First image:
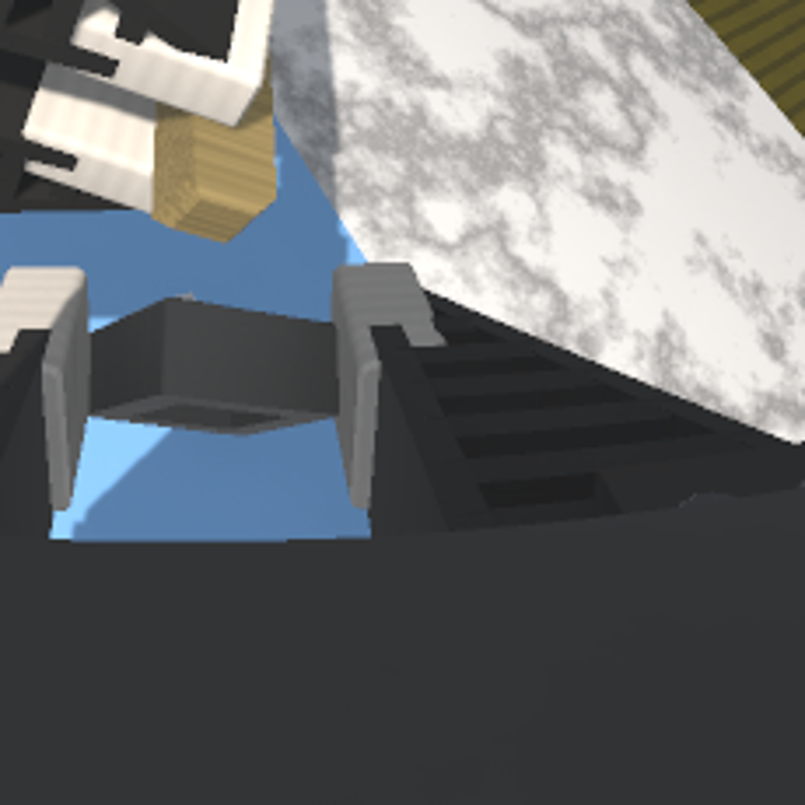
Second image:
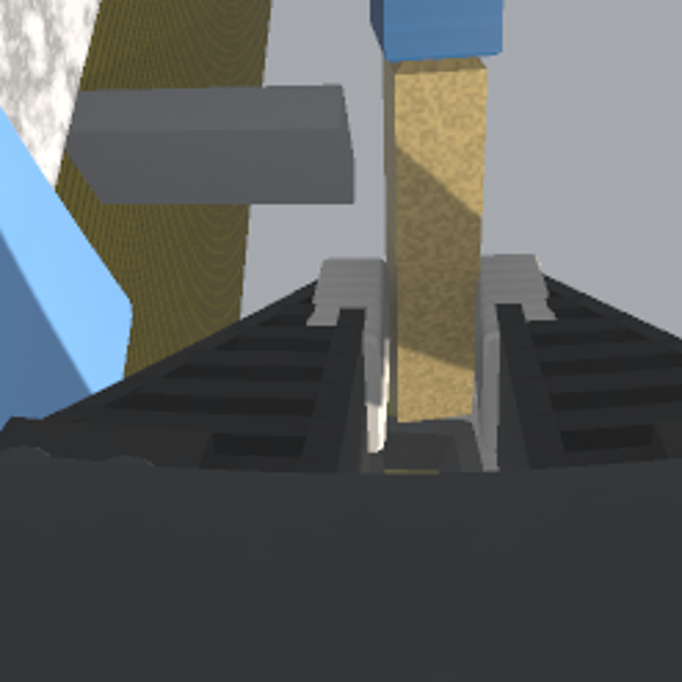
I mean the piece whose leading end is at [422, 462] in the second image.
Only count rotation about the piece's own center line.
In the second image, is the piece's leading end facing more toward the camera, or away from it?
Toward

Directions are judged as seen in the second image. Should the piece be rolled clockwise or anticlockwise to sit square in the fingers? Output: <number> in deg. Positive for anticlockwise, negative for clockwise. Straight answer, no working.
-28

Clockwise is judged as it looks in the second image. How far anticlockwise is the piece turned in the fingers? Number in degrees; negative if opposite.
28
